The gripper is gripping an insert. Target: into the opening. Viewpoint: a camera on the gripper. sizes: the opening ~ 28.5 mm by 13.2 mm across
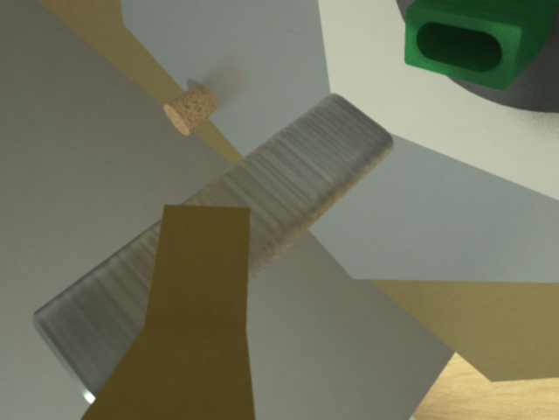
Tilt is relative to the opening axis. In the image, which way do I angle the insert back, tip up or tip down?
Tip up
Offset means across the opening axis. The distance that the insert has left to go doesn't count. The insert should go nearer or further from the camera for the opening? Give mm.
Nearer, 2.6 mm.
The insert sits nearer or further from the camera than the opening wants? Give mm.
Further, 2.6 mm.
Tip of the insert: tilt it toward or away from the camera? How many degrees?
Toward, 4°
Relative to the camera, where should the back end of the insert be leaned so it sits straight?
Away from the camera
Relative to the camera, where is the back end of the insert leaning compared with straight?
Toward the camera
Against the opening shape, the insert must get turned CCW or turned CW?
CCW
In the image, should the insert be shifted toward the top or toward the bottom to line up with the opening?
Toward the bottom
